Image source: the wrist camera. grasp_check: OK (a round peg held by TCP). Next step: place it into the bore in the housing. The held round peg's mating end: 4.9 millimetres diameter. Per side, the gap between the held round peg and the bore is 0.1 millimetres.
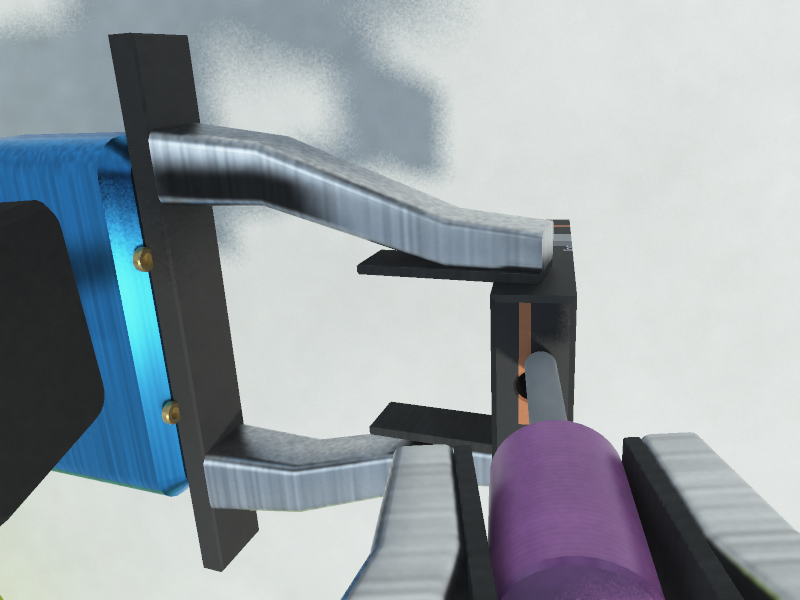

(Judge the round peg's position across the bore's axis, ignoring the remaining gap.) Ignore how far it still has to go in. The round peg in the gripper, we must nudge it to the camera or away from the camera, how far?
Away from the camera, 4 mm.
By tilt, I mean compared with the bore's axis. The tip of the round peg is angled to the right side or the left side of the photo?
It is angled to the left side.
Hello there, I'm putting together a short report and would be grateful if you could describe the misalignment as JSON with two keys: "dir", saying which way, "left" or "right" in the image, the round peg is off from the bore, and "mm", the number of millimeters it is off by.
{"dir": "right", "mm": 1}
